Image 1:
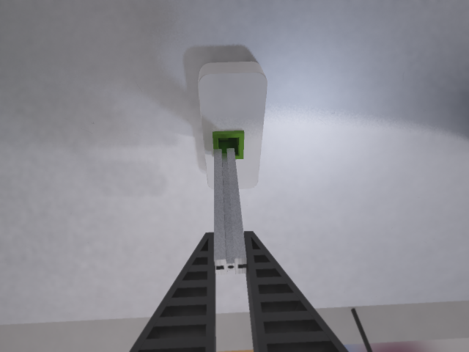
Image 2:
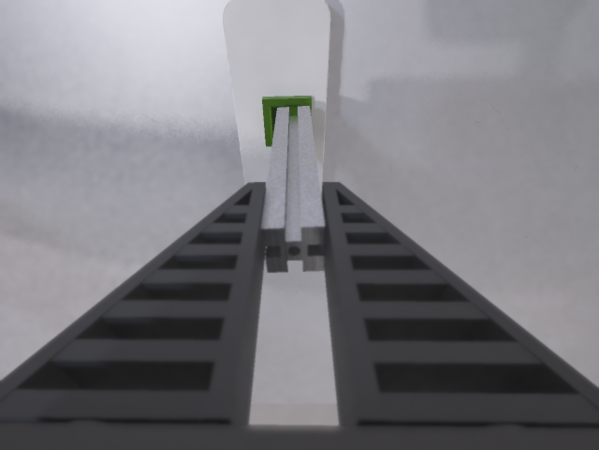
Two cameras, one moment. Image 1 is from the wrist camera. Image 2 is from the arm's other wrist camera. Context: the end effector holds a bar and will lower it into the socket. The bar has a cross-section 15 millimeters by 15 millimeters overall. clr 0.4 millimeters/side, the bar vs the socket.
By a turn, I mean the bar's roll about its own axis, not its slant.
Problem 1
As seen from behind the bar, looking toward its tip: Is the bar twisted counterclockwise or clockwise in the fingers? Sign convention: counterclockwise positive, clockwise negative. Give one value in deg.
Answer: +3.0
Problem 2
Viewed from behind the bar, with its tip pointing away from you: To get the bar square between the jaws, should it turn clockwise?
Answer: yes
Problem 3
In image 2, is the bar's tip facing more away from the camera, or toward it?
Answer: away
